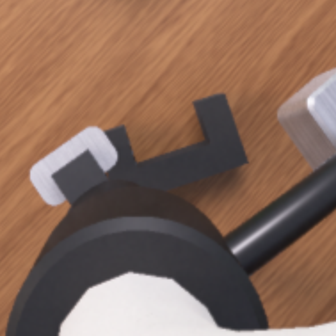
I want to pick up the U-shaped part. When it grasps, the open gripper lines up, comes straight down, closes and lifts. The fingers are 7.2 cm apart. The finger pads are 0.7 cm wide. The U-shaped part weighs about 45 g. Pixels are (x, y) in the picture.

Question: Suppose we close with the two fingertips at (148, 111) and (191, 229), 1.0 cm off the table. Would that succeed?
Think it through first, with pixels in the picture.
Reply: Way in: clear.
The fingers overlap it by 1.3 cm from their tips.
Width at the pads: 1.6 cm
Once gripped, the pads press on it head-on.
Weight: about 45 g
Center of mass: (172, 154), 0.9 cm horizontally from the middle of where it's gripped
The pads can hold that.
Answer: Yes.
